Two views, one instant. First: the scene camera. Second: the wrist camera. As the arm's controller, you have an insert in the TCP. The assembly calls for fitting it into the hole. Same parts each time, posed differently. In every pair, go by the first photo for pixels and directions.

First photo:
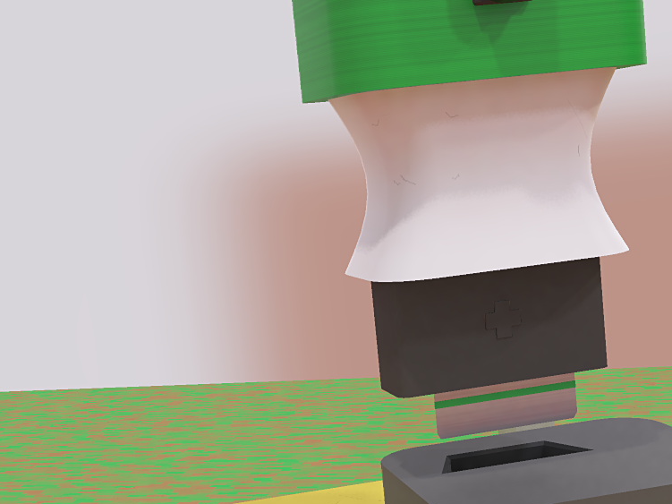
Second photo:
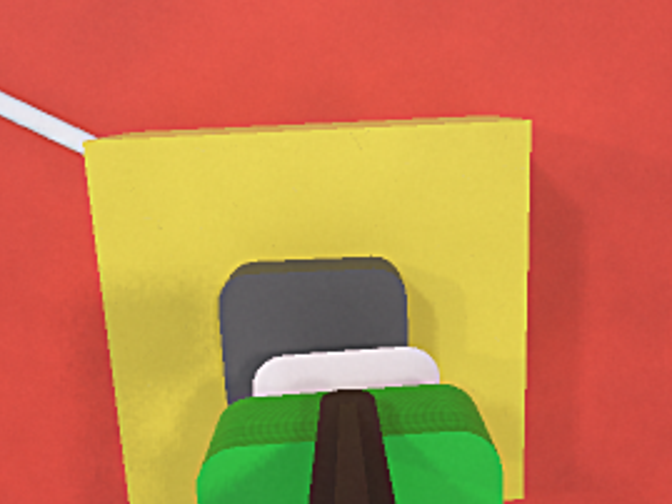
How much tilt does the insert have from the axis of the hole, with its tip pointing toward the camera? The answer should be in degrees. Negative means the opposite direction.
0.0

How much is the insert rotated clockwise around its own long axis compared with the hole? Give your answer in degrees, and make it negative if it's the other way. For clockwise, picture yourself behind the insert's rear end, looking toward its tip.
-1.9

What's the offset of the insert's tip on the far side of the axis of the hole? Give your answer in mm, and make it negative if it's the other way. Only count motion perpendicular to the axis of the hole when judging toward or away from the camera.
-7.1

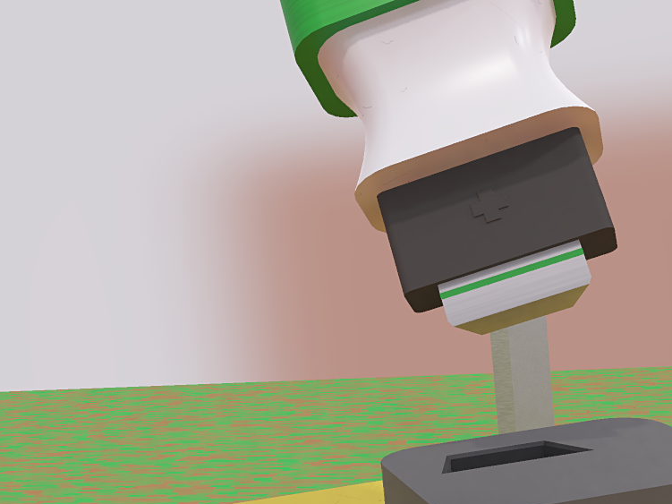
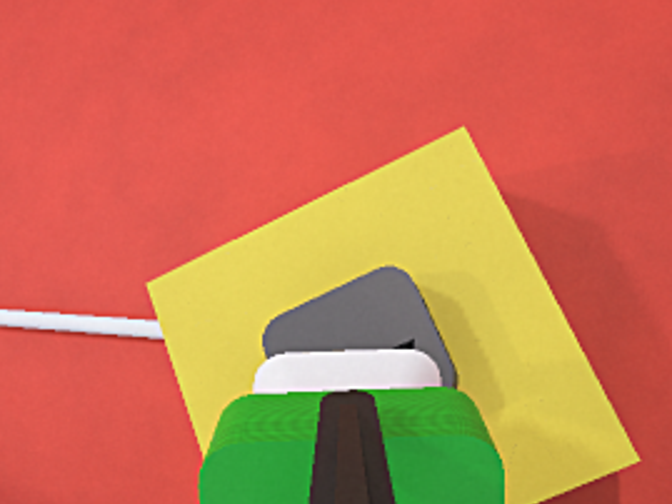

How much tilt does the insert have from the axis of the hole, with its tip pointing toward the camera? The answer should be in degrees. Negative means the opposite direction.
28.2

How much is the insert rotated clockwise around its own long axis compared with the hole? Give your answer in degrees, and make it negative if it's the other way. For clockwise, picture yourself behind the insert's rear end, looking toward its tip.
23.8

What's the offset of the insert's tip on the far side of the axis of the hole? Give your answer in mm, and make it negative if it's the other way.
-0.3
